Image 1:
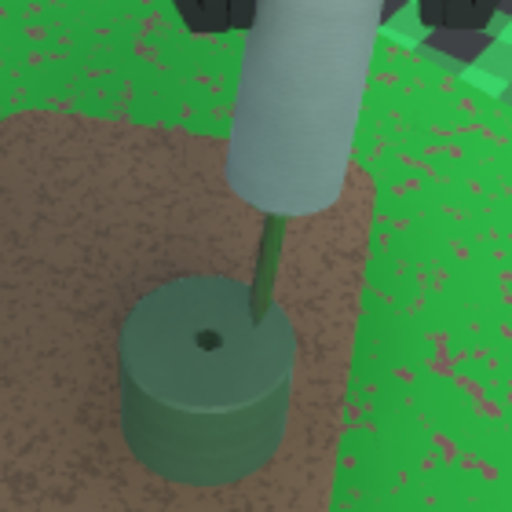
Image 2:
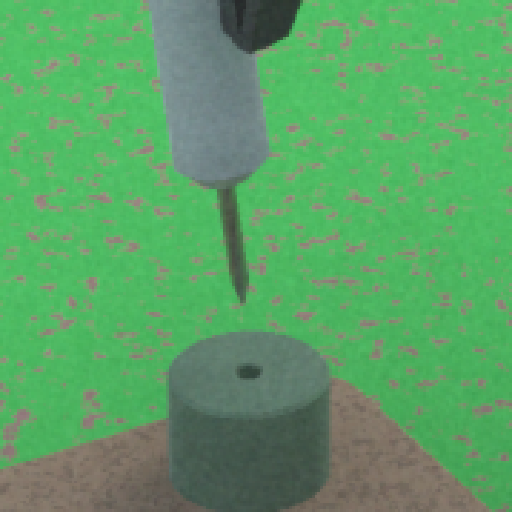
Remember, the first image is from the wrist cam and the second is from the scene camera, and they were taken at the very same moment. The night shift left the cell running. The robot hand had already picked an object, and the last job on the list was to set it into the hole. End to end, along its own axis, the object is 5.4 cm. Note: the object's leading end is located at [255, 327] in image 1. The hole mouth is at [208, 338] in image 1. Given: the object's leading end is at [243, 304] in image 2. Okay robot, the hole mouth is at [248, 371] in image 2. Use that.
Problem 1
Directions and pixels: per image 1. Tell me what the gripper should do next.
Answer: Swing the object's upper end 4° to the left and 6° nearer to the camera, pivoting on its tip. Shift the object 4 mm to the left and 2 mm further from the camera. Then guide it straight in.
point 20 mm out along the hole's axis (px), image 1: [218, 175]
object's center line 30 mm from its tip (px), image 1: [311, 32]
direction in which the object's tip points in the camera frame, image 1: [-0.15, 0.81, 0.56]
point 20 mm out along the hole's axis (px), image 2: [247, 189]
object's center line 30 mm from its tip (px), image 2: [202, 30]
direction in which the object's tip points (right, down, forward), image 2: [0.10, 0.91, 0.41]
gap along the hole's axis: 5 mm
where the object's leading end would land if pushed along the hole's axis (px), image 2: [243, 346]
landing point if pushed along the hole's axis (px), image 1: [251, 361]
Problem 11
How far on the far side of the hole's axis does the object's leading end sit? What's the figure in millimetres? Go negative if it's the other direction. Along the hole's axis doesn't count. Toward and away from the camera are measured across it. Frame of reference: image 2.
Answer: 5
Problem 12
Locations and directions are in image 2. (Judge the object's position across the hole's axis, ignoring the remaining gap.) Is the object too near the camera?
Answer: No
